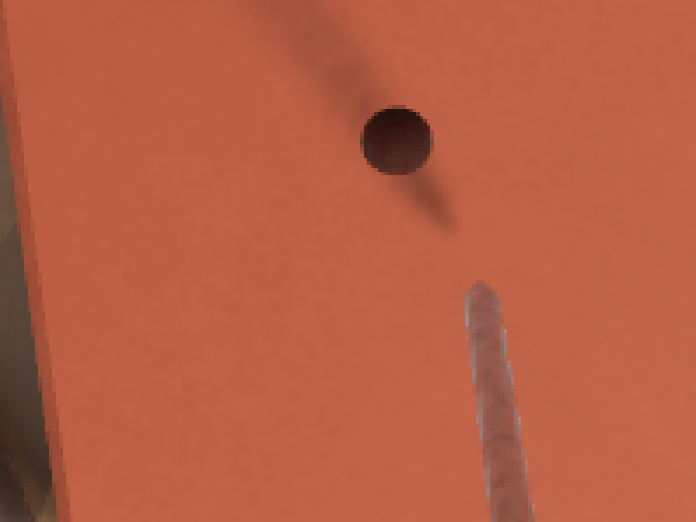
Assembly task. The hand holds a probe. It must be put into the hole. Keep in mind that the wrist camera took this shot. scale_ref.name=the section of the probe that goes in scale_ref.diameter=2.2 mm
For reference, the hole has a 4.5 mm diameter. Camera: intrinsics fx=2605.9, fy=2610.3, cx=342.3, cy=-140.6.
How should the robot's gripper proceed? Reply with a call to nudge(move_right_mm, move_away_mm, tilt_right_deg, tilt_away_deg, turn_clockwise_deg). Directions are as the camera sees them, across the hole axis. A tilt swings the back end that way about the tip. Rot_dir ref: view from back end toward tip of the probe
nudge(-4.1, -8.6, 0, 0, 0)
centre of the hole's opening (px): (396, 141)
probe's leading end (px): (478, 282)
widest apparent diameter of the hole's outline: 72 px
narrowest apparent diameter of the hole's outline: 69 px
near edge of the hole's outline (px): (393, 107)
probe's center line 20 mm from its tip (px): (497, 417)
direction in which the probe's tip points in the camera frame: [0.00, -0.20, 0.98]
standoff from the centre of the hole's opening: 0.0029 m
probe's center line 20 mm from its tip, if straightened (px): (498, 417)
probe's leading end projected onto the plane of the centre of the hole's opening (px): (476, 266)
